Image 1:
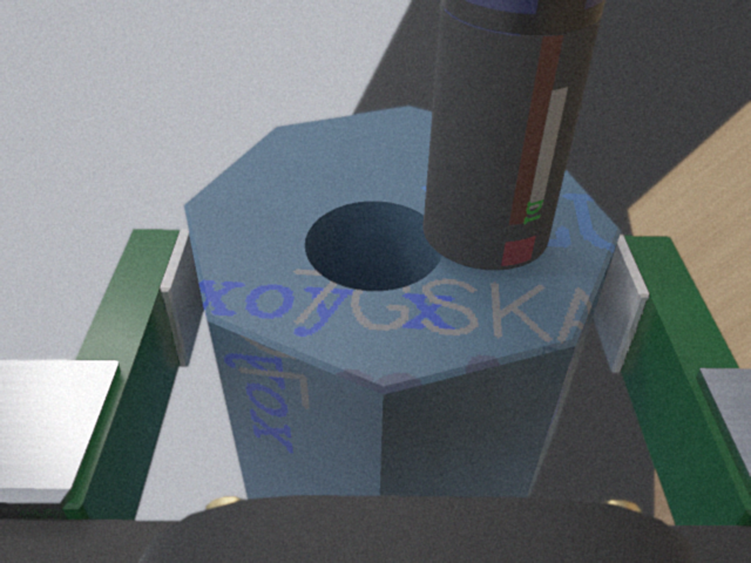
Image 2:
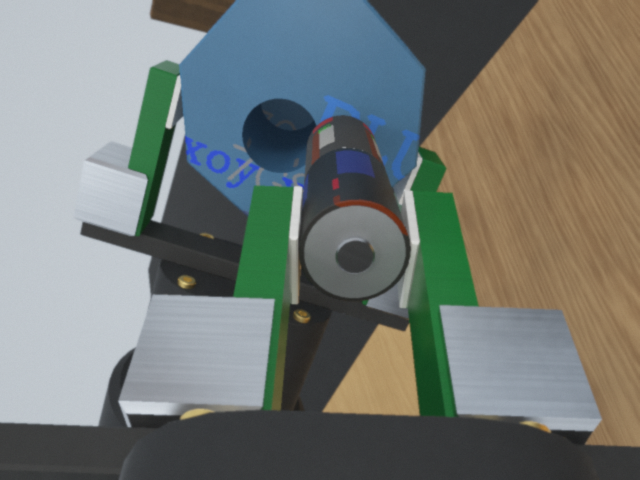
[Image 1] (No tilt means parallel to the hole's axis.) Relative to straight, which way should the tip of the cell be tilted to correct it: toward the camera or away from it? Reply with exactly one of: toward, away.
away

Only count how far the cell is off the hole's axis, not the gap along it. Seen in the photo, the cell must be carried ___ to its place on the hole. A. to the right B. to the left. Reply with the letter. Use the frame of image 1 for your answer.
B

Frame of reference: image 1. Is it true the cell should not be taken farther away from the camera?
Yes

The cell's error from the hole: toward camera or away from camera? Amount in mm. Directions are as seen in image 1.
Away from camera, 4.0 mm.

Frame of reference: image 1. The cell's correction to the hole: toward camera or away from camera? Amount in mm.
Toward camera, 4.0 mm.
